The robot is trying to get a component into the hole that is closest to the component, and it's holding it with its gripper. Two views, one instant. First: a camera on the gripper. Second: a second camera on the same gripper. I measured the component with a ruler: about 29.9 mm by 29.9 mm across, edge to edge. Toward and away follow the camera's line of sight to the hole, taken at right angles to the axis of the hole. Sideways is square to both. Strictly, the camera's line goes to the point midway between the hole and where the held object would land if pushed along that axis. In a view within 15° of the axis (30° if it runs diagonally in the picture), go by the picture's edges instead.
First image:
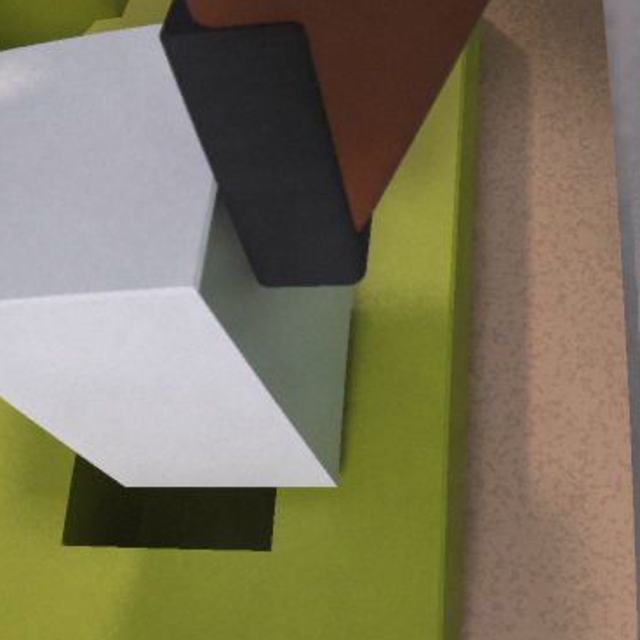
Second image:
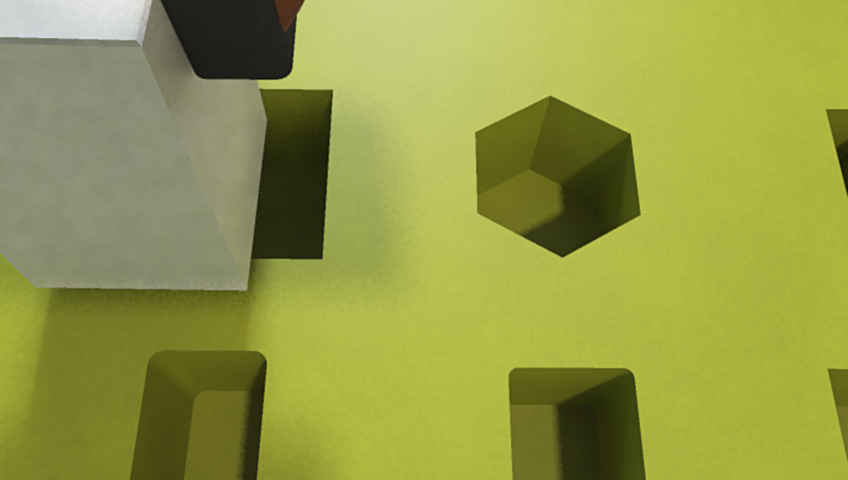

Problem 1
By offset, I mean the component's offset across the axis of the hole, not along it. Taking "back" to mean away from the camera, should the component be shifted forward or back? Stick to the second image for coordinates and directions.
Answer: back
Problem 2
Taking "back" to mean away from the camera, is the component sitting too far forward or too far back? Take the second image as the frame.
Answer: too far forward
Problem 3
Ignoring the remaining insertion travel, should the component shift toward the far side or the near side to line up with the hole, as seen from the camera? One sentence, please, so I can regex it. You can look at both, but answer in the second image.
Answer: It should shift toward the far side.
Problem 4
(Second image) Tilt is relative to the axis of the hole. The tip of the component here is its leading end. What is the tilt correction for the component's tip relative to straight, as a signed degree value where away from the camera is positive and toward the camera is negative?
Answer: +2°
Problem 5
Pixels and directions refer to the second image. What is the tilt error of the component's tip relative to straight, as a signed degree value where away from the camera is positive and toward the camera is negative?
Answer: -2°
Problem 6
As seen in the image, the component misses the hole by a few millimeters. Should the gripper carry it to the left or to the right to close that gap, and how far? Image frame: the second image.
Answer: To the right, 11.9 mm
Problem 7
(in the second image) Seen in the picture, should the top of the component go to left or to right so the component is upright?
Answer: left
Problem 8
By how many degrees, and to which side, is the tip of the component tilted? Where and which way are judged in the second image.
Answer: 2° to the left
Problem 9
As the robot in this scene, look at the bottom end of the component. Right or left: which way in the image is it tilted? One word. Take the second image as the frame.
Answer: left
